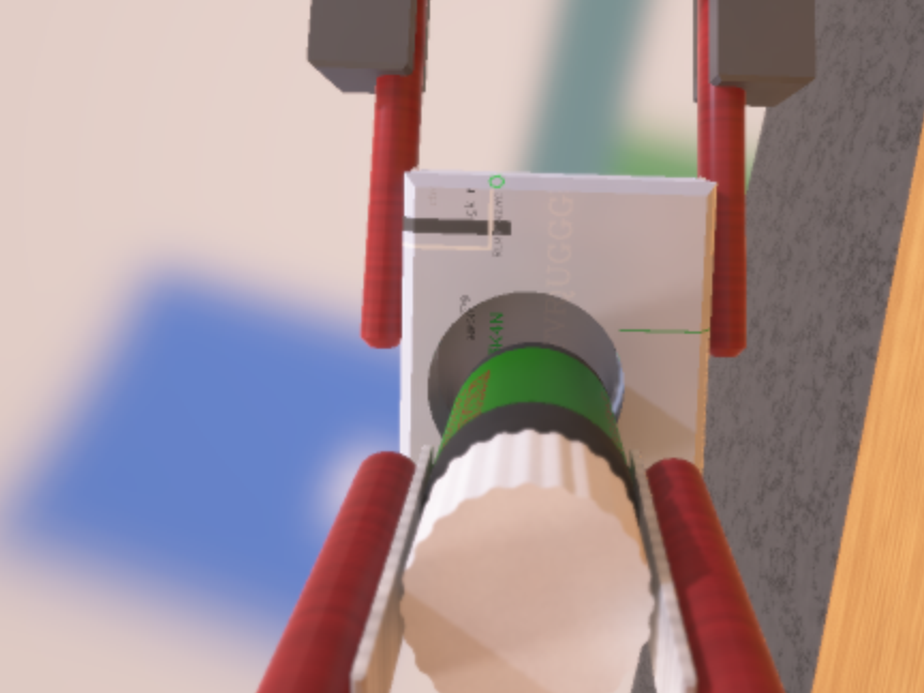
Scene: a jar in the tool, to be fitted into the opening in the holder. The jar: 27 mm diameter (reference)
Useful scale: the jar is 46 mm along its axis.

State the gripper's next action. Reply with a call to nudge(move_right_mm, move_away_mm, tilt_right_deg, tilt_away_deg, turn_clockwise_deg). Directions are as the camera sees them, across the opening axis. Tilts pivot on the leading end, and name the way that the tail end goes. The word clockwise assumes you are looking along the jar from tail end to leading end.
nudge(-1.4, -4.6, 0, 0, 0)
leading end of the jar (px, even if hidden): (533, 415)
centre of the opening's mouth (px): (526, 388)
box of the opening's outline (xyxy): [428, 292, 623, 483]
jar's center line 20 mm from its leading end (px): (531, 473)
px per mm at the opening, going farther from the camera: 5.7
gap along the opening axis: 0.2 mm
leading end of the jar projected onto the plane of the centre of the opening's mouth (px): (533, 414)
